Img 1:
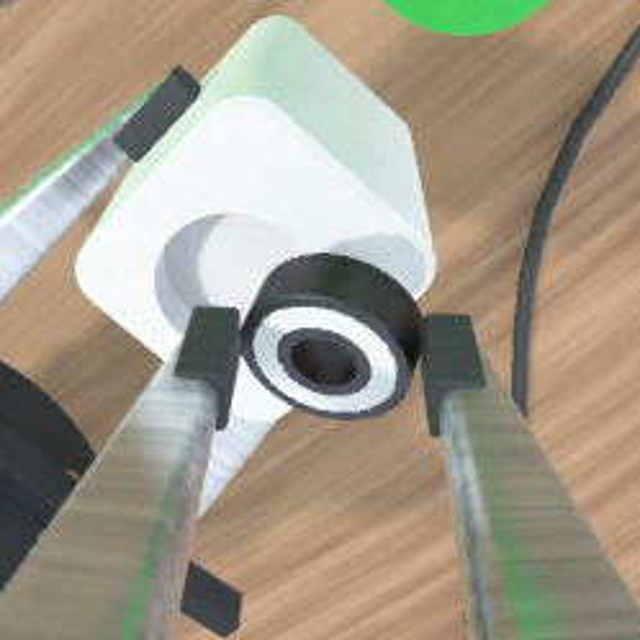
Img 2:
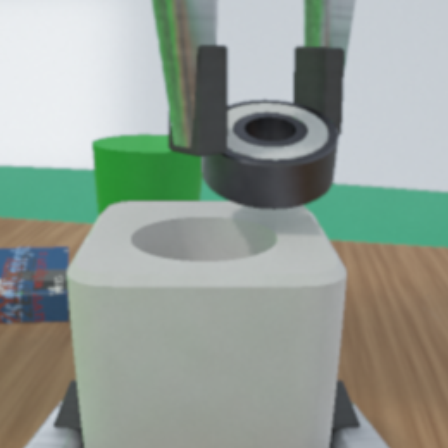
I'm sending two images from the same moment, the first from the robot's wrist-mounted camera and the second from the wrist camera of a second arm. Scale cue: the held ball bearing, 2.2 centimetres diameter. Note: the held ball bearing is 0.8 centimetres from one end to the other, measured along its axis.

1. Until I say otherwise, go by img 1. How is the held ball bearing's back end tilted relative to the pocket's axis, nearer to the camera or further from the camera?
Further
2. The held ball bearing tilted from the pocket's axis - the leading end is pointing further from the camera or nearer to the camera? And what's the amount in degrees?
Nearer, 16.6°
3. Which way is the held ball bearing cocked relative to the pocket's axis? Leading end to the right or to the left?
Right
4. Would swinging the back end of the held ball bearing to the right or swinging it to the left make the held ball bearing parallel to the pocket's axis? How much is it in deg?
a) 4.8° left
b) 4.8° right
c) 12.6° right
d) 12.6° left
c
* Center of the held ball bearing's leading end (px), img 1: (340, 319)
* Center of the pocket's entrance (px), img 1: (234, 288)
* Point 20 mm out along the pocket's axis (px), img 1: (215, 366)
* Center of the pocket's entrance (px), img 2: (204, 236)
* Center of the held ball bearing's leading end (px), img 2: (268, 170)
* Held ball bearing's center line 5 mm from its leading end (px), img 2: (269, 144)
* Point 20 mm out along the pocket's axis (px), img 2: (204, 105)
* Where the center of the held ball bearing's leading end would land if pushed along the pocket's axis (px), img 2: (267, 218)
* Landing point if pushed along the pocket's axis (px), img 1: (341, 289)
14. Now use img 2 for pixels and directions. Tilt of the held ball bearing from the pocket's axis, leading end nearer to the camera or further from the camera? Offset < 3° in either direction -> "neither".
Further
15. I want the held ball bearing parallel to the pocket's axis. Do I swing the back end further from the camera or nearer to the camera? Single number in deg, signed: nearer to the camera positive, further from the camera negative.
-20.7
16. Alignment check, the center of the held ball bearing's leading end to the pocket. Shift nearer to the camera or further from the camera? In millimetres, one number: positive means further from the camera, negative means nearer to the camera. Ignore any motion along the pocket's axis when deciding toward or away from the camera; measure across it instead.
-10.6
